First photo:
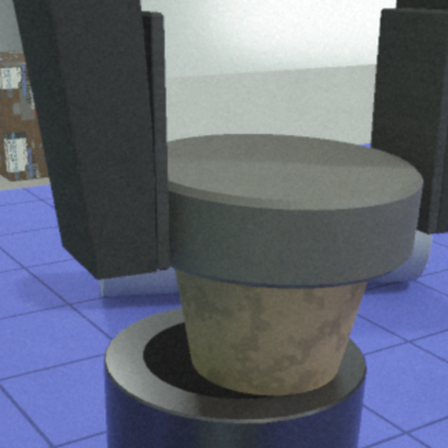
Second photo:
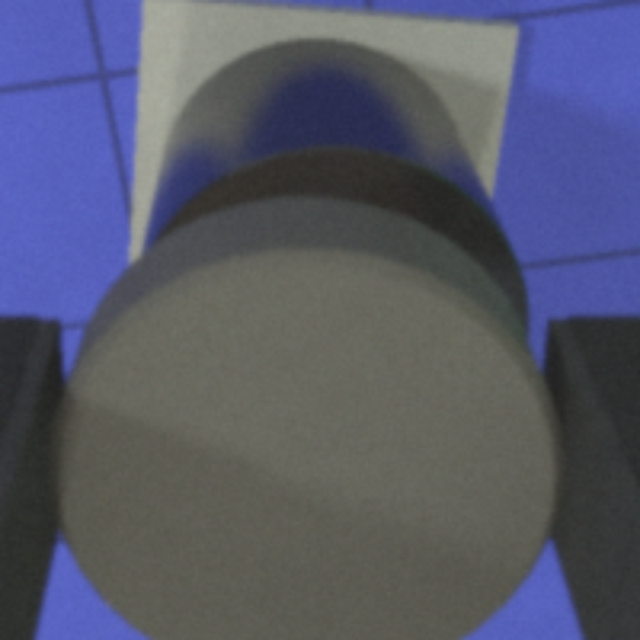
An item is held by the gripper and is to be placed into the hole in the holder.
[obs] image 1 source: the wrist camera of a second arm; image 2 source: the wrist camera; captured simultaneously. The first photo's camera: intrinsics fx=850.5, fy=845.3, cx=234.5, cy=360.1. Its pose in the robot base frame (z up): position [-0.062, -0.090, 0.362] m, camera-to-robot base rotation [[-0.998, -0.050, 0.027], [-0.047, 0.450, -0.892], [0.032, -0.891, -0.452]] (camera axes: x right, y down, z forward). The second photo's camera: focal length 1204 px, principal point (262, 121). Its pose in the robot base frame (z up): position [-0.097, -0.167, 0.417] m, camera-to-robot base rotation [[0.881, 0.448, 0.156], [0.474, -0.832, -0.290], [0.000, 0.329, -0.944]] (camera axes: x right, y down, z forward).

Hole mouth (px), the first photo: (235, 353)
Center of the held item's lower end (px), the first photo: (265, 359)
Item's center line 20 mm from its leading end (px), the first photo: (272, 249)
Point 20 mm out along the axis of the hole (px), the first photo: (239, 245)
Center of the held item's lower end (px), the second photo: (299, 300)
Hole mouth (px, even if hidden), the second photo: (329, 335)
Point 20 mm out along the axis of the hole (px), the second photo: (339, 437)
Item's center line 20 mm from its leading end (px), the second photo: (302, 398)
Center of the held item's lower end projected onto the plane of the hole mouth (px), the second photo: (299, 299)
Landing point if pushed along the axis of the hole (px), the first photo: (265, 361)
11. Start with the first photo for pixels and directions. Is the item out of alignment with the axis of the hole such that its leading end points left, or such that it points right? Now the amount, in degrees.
Left, 0.7°
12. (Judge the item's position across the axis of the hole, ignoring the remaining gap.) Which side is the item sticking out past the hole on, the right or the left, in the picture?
right
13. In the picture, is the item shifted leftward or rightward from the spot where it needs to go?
It's shifted rightward.
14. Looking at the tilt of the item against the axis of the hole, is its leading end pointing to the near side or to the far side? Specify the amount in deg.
Near side, 0.4°
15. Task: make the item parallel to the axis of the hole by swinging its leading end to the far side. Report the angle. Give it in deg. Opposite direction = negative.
+0.4
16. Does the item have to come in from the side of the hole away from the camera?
No
